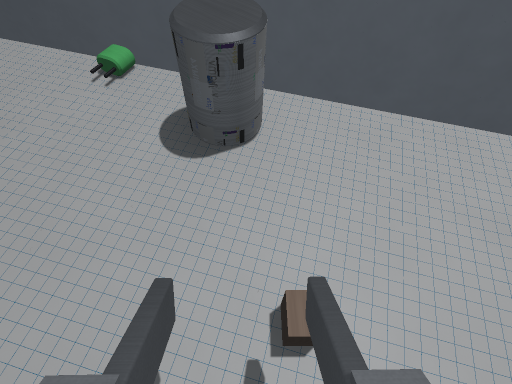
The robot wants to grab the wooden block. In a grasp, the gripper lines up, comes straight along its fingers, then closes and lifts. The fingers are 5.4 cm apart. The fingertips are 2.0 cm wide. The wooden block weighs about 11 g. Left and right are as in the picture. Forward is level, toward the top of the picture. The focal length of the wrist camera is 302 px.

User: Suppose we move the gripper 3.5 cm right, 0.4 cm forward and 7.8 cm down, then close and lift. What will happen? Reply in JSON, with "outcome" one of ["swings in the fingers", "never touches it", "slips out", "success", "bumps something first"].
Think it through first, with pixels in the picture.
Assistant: Open fingertips: (256, 328) and (340, 326)
Their height above the table: 1.3 cm
Way in: clear.
The fingers overlap it by 2.0 cm from their tips.
Width at the pads: 2.0 cm
Once gripped, the pads press on it head-on.
Weight: about 11 g
Center of mass: (300, 318)
The pads can hold that.
Answer: {"outcome": "success"}
